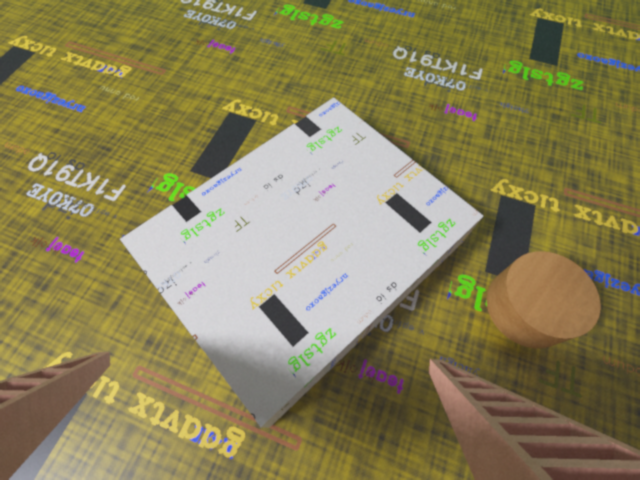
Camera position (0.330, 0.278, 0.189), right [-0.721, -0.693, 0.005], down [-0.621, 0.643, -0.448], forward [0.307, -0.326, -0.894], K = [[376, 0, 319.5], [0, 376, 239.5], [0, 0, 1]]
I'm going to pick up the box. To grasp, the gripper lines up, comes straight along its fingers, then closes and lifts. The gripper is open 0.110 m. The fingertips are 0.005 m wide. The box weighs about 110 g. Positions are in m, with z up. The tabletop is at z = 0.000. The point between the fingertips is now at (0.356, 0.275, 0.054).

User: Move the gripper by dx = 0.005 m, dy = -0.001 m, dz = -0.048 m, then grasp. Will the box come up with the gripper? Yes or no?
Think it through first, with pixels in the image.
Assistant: Open fingertips: (157, 365) and (395, 371)
Their height above the table: 0.007 m
Way in: clear.
The fingers overlap it by 0.029 m from their tips.
They meet a corner or a slope.
That's too steep for friction to hold.
Answer: No

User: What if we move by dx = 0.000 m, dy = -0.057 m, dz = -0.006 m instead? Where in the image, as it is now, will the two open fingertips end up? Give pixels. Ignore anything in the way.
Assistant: (239, 257) and (509, 263)
